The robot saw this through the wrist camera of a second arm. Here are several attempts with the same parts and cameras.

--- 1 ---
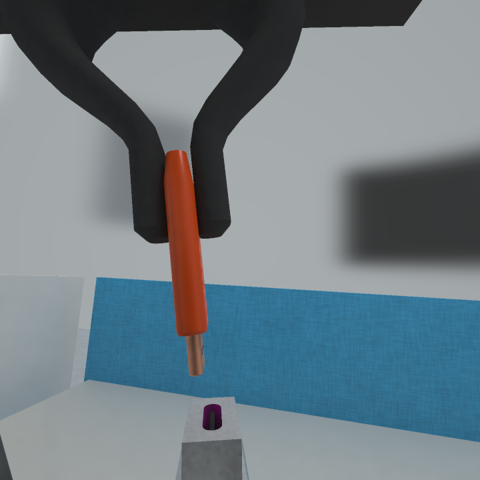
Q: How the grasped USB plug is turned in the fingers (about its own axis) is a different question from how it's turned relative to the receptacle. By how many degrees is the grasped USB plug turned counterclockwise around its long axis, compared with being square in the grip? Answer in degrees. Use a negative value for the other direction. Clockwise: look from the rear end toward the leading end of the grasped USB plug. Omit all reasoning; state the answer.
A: 0
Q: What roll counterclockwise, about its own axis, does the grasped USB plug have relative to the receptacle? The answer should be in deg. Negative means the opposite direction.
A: 0
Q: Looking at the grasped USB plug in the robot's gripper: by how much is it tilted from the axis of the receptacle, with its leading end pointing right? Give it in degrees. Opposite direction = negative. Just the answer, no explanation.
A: 6
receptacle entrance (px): x=212, y=415
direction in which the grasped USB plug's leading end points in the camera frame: [0.12, 0.98, -0.13]

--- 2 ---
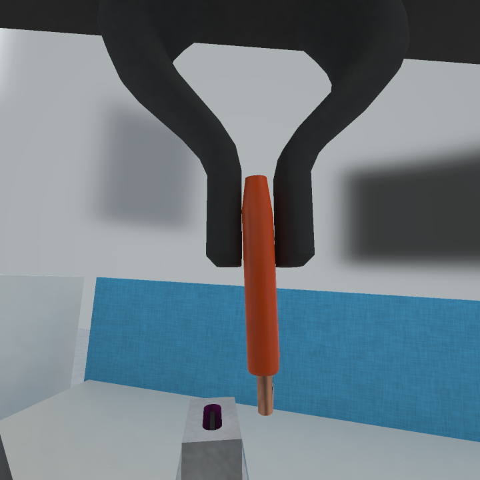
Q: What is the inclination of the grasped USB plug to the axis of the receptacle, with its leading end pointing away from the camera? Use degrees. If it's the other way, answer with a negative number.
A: 3
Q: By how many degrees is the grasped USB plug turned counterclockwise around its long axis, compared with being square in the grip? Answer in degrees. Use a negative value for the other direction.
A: -14
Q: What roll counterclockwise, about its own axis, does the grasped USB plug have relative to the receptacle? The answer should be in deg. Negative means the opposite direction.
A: -14
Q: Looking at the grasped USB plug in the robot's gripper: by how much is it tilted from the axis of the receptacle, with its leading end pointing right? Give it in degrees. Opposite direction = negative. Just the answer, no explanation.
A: 1
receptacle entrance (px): x=212, y=415
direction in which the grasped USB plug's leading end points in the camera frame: [0.03, 1.00, -0.09]

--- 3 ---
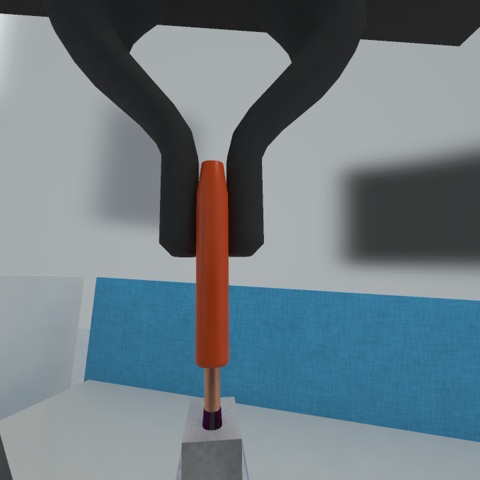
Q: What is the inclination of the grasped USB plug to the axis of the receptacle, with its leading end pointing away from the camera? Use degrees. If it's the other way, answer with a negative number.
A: 0
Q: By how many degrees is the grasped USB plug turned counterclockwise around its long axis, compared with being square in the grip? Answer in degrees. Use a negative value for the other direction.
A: 0
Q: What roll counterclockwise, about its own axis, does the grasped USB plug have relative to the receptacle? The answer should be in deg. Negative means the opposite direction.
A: 0
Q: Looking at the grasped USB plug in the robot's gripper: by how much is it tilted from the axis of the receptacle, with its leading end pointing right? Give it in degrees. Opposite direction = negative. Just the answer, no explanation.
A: 0
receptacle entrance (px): x=212, y=415
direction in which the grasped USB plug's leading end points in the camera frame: [0.01, 0.99, -0.13]

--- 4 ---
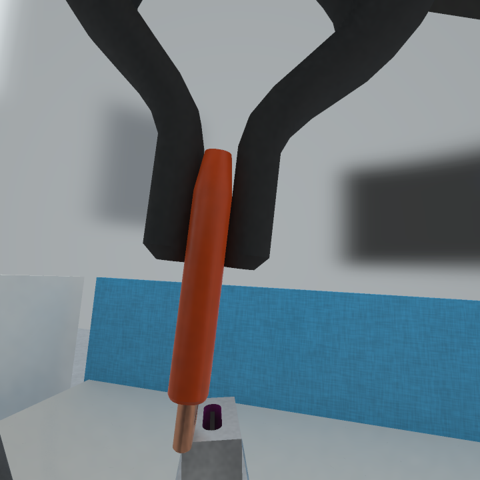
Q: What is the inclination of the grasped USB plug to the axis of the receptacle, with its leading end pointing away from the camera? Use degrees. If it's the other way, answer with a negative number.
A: 5
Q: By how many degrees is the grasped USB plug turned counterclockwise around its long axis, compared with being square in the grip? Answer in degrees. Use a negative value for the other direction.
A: 0
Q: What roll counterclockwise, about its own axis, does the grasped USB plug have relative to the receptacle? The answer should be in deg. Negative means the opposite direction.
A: -2
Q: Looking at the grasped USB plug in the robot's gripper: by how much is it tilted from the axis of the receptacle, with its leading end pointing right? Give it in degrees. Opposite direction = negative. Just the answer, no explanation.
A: -7
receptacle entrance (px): x=212, y=415
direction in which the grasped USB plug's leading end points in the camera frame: [-0.12, 0.99, -0.06]

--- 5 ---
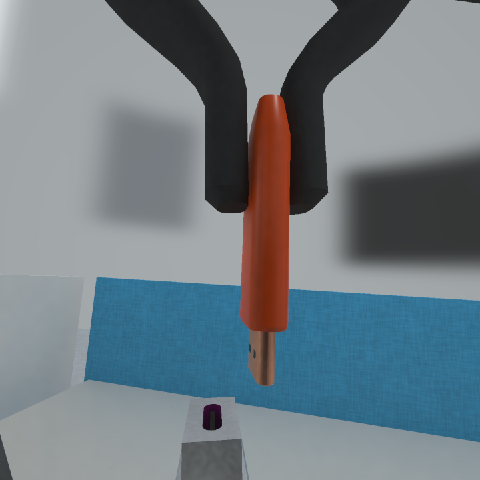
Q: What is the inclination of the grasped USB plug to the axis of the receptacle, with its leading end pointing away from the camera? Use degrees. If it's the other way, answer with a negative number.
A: 0
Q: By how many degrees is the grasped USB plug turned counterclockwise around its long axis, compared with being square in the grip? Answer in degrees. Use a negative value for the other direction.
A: 0
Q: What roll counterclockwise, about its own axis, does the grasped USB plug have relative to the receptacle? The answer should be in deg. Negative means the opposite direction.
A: 2
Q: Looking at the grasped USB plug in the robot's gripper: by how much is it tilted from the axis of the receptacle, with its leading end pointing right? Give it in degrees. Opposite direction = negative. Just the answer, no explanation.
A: -3
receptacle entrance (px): x=212, y=415
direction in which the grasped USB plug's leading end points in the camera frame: [-0.04, 0.99, -0.14]

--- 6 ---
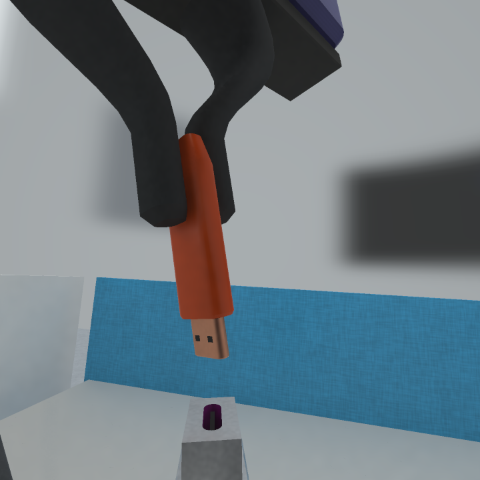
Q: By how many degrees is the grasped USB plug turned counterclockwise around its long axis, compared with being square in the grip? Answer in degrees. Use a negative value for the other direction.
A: 0
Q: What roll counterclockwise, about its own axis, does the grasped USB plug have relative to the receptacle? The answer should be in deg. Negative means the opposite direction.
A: 39
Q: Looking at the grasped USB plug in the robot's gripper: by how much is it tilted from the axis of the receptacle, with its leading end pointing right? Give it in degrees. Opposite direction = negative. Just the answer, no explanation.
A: 8
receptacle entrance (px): x=212, y=415
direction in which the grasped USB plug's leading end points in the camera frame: [0.15, 0.98, -0.12]

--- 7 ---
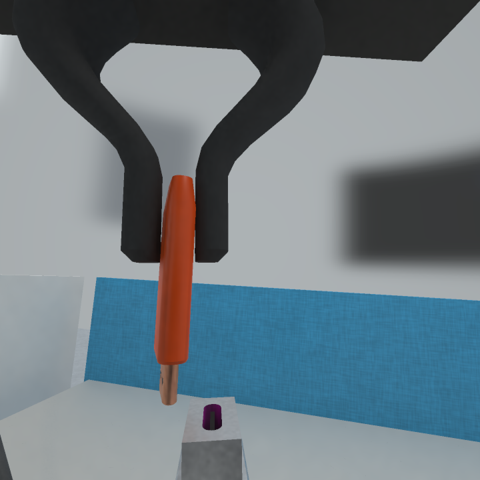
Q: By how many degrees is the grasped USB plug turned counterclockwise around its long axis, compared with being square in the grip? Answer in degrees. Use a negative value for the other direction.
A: 15
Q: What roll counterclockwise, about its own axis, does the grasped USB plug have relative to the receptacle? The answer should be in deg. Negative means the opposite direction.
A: 15
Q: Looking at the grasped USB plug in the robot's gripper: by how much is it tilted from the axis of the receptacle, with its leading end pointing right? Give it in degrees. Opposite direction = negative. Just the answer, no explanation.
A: -2
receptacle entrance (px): x=212, y=415
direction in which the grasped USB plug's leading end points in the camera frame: [-0.03, 0.99, -0.14]

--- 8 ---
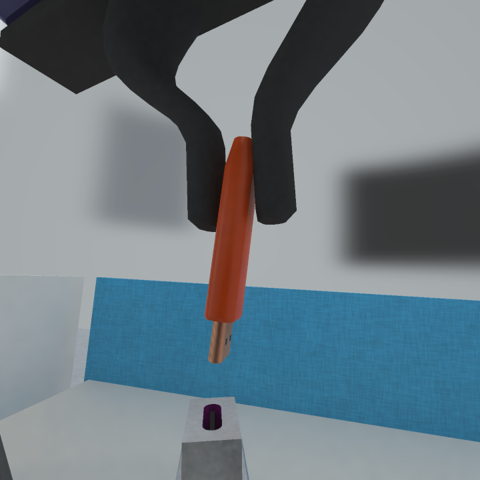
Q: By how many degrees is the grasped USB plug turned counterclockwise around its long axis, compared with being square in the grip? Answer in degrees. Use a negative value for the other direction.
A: 16
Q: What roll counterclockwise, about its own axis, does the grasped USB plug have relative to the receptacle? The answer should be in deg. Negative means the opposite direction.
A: -15
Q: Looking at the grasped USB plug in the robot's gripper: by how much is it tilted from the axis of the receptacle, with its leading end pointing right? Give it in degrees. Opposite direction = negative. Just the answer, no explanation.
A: -8
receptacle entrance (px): x=212, y=415
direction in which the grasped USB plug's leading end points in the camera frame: [-0.12, 0.98, -0.14]
